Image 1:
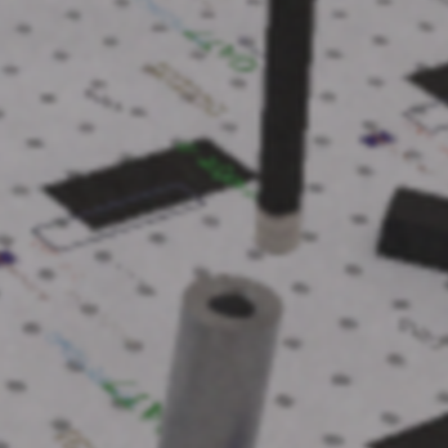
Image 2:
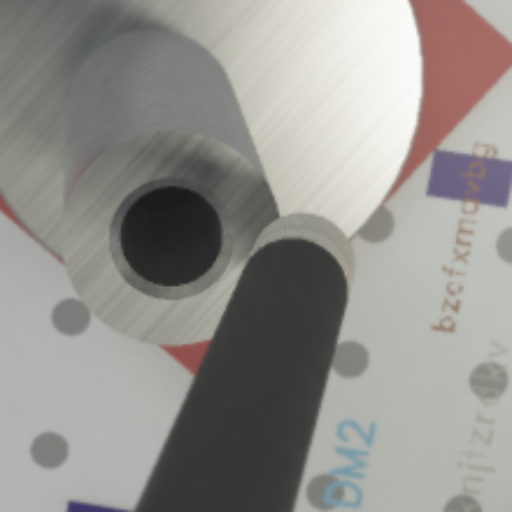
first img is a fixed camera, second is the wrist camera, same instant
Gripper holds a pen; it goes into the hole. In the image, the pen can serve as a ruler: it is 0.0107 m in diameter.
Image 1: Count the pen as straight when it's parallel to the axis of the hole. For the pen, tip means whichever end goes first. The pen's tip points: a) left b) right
b

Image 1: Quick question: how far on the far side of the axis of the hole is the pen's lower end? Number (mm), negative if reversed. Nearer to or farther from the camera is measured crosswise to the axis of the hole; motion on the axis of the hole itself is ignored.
10.9

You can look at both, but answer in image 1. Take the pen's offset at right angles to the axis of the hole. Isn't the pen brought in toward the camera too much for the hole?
No

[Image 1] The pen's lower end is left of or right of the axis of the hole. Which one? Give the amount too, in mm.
7.5 mm right

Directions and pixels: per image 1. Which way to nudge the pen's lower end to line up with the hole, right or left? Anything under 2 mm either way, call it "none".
Left

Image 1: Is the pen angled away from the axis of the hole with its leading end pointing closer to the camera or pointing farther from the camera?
Farther

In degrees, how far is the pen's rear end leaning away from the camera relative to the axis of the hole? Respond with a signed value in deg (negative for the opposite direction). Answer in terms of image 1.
-8

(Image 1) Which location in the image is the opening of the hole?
x=233, y=302

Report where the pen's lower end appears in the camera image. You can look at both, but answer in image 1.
x=276, y=243

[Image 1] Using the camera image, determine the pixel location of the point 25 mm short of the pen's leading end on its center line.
x=282, y=158

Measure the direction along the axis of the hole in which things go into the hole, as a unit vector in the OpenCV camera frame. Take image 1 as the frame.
[-0.05, 0.77, 0.64]

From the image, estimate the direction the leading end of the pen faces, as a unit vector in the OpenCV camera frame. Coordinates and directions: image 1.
[0.08, 0.69, 0.72]

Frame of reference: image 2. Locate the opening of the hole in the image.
x=171, y=239

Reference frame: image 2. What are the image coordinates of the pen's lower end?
x=303, y=261

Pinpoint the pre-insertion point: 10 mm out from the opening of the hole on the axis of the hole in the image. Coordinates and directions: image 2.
x=175, y=261

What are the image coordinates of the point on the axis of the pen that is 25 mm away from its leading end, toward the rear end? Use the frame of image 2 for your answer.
x=281, y=324

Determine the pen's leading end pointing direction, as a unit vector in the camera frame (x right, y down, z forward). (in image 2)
[0.20, -0.19, 0.96]

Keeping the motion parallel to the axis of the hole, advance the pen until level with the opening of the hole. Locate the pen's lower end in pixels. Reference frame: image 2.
x=294, y=237

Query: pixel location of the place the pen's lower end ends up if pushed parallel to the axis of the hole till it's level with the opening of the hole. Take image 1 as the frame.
x=269, y=283
